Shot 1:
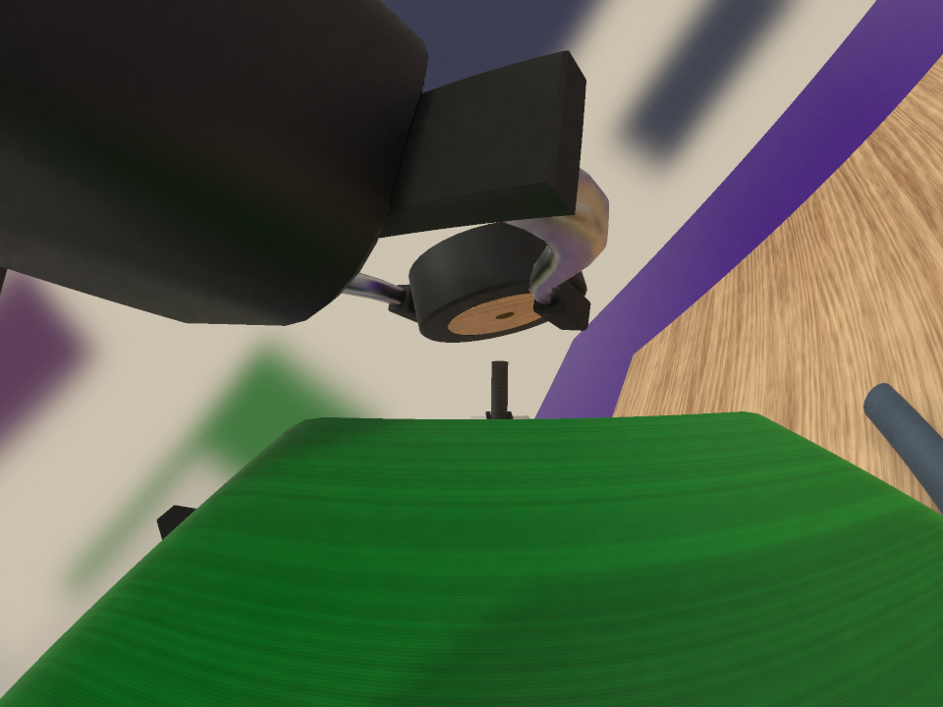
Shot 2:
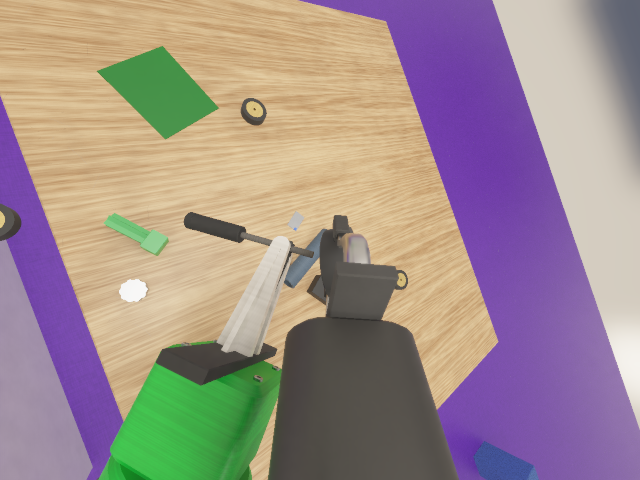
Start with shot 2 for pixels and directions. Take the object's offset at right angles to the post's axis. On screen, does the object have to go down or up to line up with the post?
Up

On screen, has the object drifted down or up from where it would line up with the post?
Down

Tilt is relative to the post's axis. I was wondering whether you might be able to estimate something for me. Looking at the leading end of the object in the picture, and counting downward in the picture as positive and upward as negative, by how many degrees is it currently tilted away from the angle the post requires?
+20°

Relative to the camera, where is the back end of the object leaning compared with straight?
Toward the camera

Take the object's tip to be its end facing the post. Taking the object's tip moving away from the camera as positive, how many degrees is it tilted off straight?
9°

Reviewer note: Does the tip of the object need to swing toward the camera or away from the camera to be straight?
The tip needs to swing 9° toward the camera.
